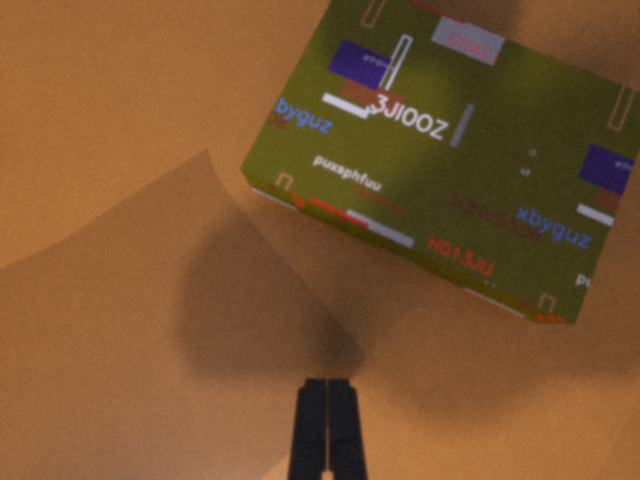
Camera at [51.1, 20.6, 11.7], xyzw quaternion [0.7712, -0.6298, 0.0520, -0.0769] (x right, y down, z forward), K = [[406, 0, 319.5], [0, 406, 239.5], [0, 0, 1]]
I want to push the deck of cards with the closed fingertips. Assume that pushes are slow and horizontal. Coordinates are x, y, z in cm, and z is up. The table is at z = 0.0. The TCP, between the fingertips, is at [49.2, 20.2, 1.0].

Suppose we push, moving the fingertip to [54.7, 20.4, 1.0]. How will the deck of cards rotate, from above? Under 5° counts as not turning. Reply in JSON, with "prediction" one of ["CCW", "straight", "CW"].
{"prediction": "CW"}
